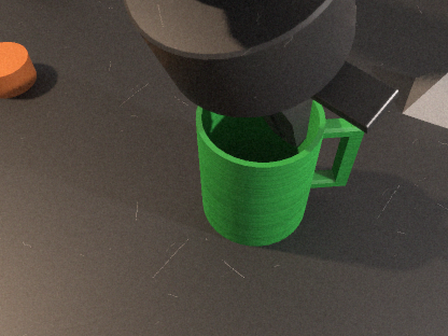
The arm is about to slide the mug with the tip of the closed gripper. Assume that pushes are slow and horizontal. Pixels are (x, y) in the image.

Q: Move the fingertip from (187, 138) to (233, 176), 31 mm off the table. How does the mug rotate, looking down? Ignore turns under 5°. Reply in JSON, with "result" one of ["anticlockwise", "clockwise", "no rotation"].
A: {"result": "anticlockwise"}
